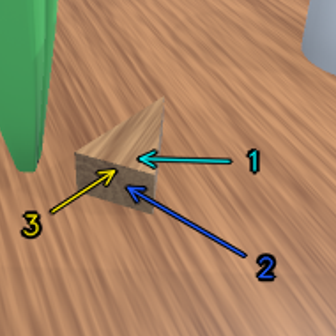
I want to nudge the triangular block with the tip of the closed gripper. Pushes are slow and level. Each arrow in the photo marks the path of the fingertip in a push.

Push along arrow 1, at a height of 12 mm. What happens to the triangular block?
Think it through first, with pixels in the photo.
The push goes from [229, 161] to [140, 158].
In the photo, it goes mostly left.
The center of mass is at [132, 158].
The push's line passes through the center of mass.
Pushing left, through the center of mass, slides it with almost no turn.
Answer: It slides along with almost no turn.
